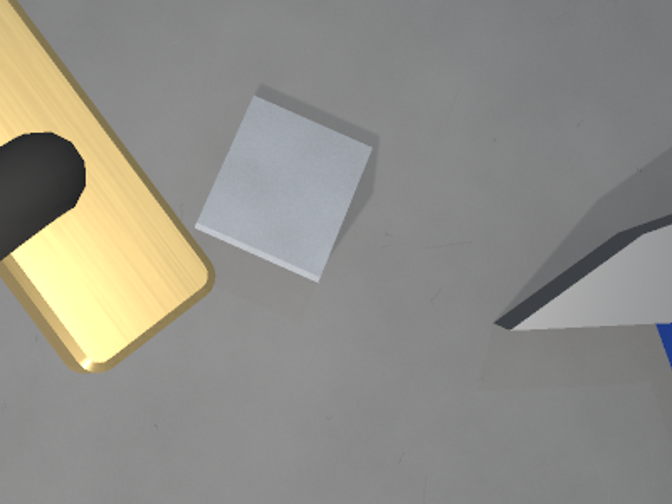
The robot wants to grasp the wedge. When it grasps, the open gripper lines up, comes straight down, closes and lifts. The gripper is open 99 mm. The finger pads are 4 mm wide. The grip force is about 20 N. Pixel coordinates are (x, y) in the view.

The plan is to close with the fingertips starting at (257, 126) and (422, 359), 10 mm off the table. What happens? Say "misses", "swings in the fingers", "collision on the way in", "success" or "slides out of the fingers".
slides out of the fingers
